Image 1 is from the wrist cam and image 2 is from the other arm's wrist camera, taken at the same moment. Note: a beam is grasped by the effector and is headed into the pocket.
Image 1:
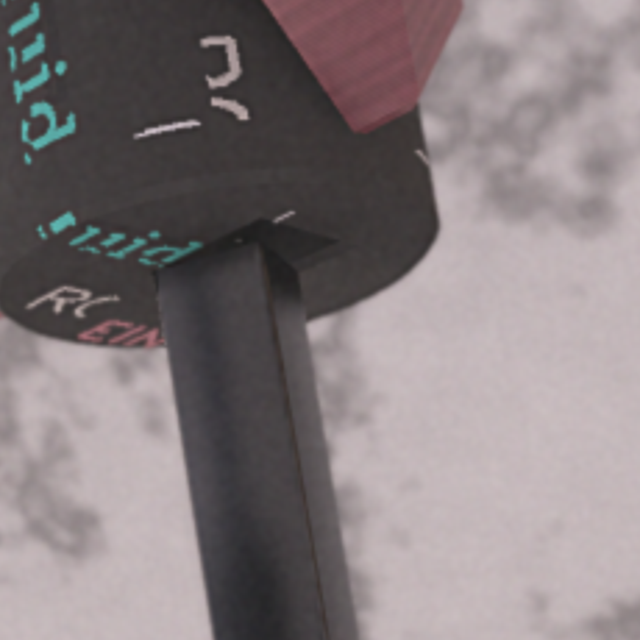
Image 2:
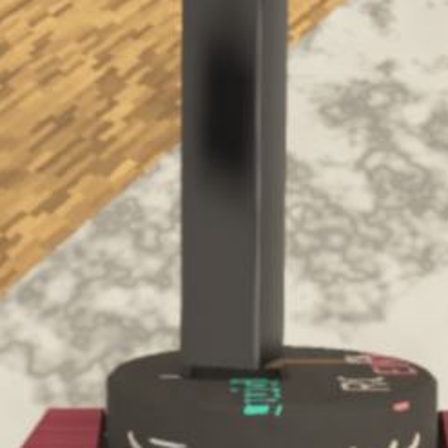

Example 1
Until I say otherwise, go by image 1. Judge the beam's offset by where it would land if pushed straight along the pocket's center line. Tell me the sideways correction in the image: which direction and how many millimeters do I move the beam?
Right, 3 mm
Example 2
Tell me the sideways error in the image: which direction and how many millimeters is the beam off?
Left, 3 mm
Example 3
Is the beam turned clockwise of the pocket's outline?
Yes.
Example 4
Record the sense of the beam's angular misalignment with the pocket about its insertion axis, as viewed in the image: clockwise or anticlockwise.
clockwise
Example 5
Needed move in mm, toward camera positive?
-3 mm
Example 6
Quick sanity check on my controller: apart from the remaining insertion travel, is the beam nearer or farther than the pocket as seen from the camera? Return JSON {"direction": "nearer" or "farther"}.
{"direction": "nearer"}
